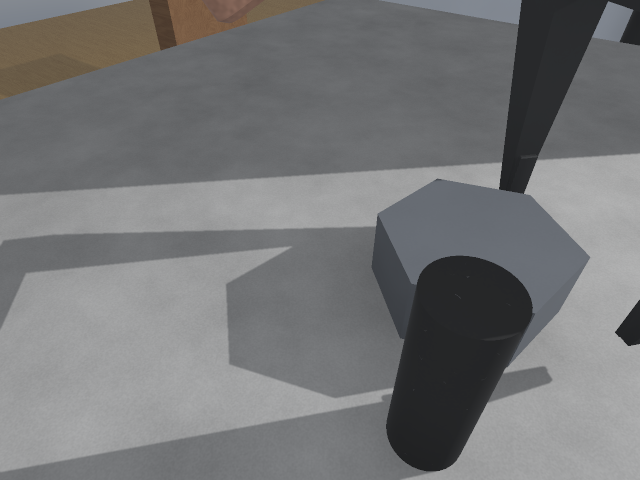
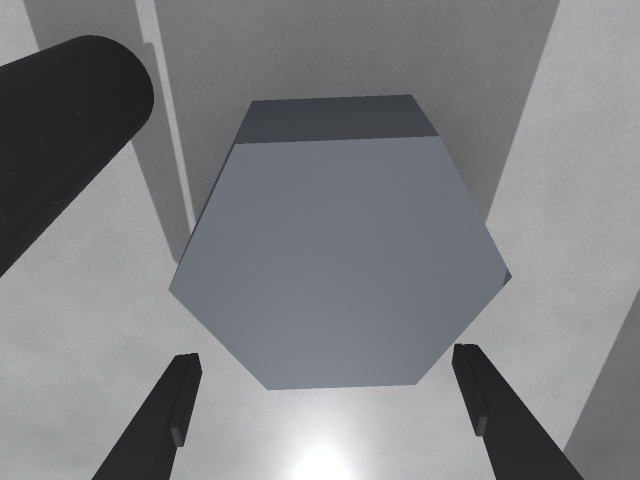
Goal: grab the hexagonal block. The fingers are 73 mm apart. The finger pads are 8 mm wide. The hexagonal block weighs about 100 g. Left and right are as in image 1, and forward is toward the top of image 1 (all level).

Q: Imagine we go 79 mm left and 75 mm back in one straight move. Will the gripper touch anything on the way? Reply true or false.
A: true
